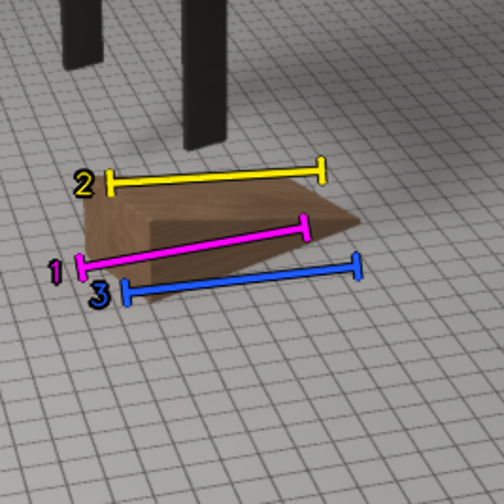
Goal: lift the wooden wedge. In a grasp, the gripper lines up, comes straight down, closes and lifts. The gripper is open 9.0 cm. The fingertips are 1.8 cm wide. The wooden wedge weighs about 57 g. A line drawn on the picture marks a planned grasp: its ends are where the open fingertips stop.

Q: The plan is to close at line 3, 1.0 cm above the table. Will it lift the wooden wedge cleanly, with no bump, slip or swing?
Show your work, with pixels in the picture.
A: Open fingertips: (126, 292) and (357, 266)
Way in: clear.
The fingers overlap it by 2.5 cm from their tips.
They only catch its edge, so the first finger pushes it aside.
Answer: No
